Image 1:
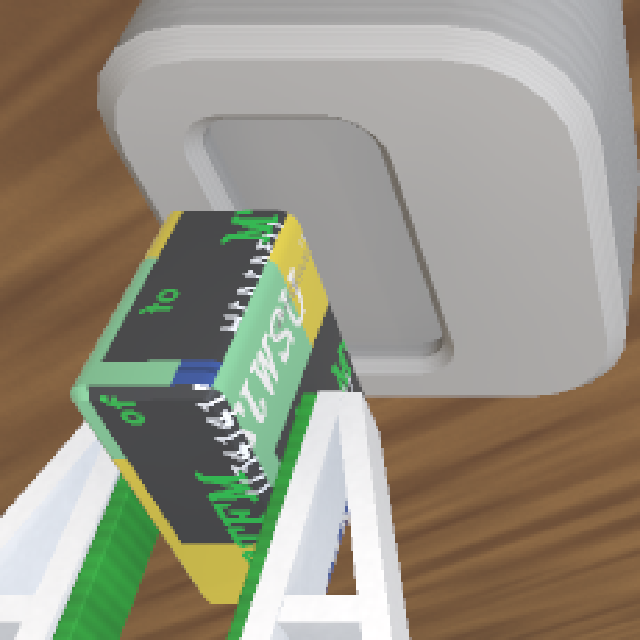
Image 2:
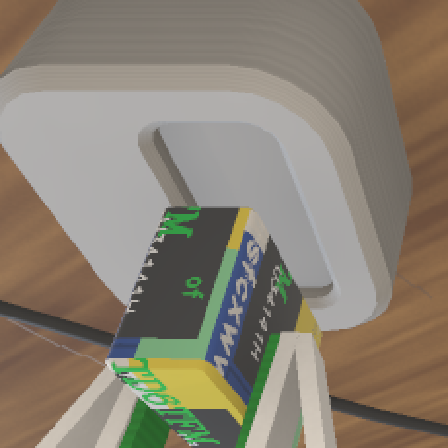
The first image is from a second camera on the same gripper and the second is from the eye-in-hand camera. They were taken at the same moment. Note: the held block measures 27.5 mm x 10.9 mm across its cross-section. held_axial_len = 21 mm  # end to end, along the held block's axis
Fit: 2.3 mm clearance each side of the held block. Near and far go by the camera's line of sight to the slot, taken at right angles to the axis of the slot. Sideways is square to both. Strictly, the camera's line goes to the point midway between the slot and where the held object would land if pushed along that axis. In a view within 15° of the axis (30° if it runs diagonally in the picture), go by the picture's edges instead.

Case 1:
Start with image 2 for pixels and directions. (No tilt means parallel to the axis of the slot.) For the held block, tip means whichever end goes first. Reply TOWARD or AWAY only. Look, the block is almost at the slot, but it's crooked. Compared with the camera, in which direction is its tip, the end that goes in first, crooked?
TOWARD
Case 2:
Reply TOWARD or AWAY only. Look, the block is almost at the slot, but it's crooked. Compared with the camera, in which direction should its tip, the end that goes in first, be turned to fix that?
AWAY
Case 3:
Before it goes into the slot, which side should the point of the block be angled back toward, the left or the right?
It should be angled back toward the right.
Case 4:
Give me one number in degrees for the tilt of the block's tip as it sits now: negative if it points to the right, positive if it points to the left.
+2°
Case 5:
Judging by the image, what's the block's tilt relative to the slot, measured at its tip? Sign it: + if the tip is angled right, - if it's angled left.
-2°
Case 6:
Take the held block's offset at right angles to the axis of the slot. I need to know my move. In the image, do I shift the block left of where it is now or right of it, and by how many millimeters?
Left of it, 2.3 mm
